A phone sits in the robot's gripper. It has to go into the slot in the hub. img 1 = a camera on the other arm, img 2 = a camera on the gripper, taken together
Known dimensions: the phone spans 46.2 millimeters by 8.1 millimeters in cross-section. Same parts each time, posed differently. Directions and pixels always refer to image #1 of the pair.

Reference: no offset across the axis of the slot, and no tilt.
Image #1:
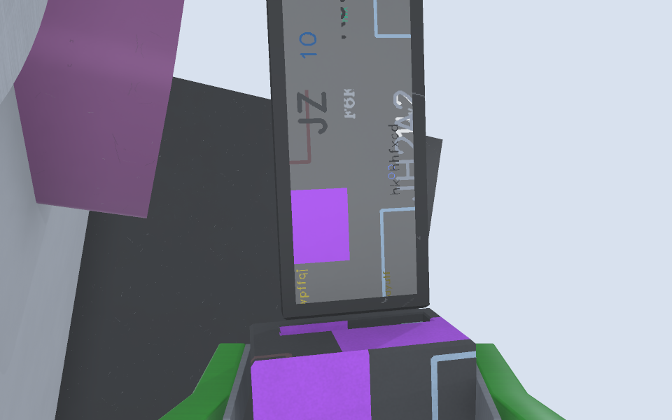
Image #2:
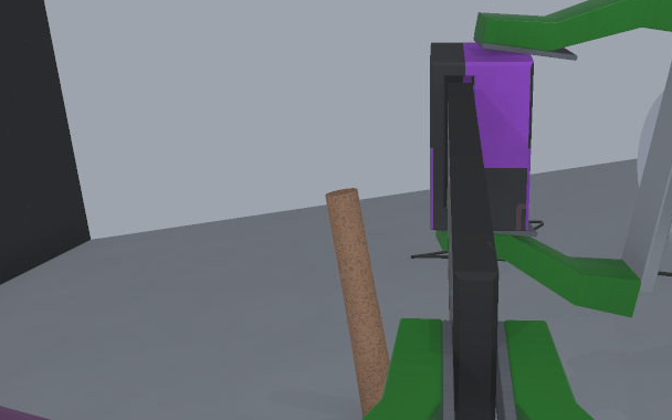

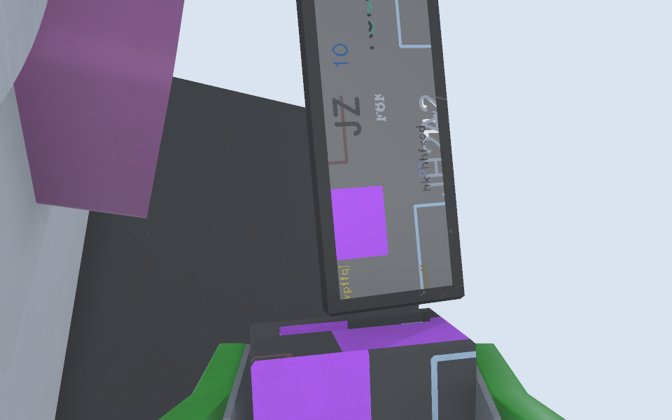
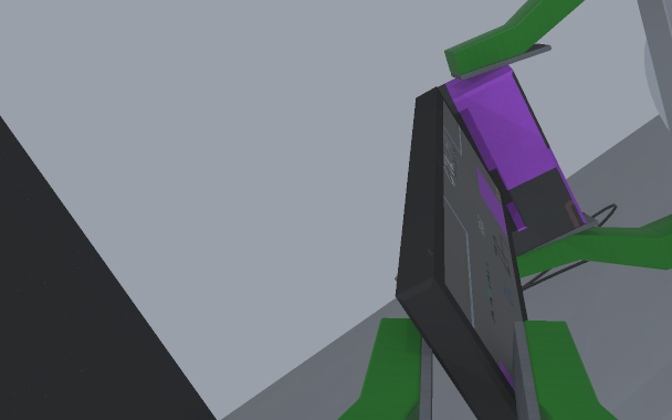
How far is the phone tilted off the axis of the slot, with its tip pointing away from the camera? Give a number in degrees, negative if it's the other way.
-5.5
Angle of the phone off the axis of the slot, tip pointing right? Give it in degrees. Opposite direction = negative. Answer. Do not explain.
+3.2
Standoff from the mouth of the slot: 3.5 mm

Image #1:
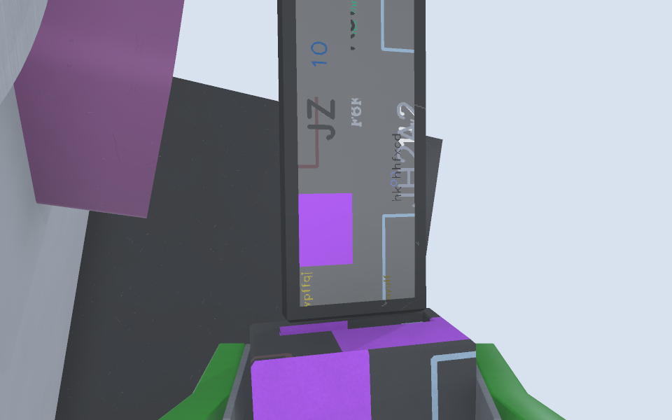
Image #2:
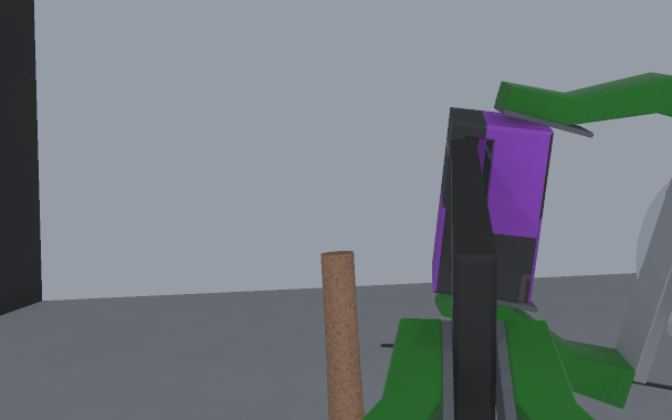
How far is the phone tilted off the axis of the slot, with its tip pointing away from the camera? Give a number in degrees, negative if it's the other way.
-2.2
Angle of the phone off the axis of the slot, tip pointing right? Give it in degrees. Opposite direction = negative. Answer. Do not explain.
-1.5
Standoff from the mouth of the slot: 1.8 mm
